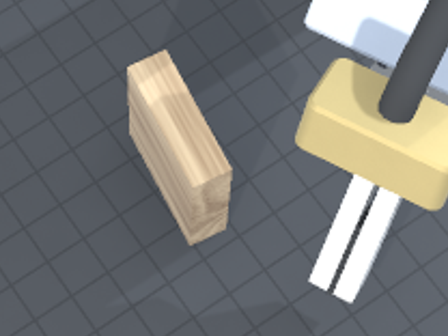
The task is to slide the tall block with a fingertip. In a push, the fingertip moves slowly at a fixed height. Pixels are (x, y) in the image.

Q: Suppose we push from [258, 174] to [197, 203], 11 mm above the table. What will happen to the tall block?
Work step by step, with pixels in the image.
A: In the image, it goes mostly left.
The center of mass is at [178, 150]. Projected to the push's height, it's at [177, 171].
The push's line passes below the center of mass.
Pushing left, below the center of mass, turns it clockwise.
Answer: It slides, and turns clockwise by about 30° (seen from above).
